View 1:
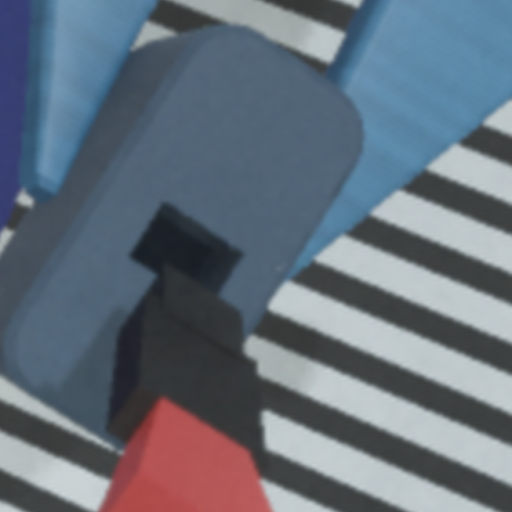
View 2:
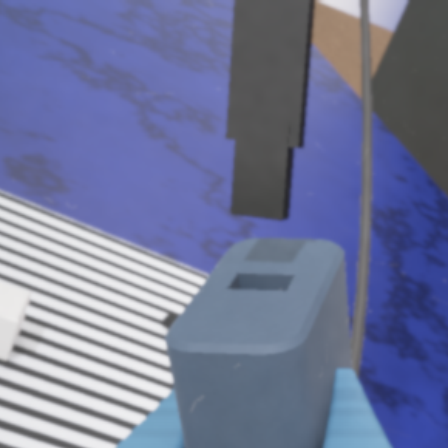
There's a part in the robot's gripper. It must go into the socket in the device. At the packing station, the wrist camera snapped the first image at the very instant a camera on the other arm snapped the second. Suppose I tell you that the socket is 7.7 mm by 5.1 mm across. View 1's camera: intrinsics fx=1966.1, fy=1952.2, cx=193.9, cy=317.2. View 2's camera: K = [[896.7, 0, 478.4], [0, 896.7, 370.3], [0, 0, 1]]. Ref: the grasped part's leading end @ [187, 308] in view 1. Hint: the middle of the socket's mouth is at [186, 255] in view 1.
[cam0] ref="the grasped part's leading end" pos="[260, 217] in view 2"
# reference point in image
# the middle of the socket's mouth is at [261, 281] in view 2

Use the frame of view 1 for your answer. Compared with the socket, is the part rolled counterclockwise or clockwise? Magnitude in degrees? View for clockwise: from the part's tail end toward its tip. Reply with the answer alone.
counterclockwise, 1.0 degrees

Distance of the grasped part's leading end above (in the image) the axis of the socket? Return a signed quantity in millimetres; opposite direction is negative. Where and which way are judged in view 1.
-3.5

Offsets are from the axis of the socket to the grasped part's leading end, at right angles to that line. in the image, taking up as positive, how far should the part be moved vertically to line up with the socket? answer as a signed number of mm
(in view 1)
+3.5 mm

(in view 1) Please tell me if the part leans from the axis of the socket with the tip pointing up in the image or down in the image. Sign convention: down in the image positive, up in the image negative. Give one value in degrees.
-11.8

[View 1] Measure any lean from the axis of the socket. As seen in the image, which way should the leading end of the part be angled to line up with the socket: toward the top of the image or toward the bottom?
bottom
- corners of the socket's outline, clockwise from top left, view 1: [164, 201], [244, 254], [209, 309], [128, 256]
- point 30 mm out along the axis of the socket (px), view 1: [309, 279]
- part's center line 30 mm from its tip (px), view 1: [187, 450]
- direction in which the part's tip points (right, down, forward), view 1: [0.00, -0.29, 0.96]
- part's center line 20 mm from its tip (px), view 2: [271, 57]
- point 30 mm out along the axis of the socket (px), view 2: [232, 41]
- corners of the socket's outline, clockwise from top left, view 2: [238, 272], [294, 273], [286, 290], [227, 288]
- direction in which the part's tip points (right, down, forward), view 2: [-0.12, 0.97, 0.21]
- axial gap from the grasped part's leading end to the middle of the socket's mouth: 7.3 mm
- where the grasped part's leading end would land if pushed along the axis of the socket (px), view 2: [266, 268]
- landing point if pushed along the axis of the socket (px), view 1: [163, 301]

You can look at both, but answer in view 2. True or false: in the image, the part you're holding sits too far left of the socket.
False

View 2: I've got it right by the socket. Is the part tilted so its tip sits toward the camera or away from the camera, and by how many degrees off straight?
Tip toward the camera, 15.8°

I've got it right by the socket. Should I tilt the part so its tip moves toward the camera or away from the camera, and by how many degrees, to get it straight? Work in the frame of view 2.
Tip away from the camera, 15.8°
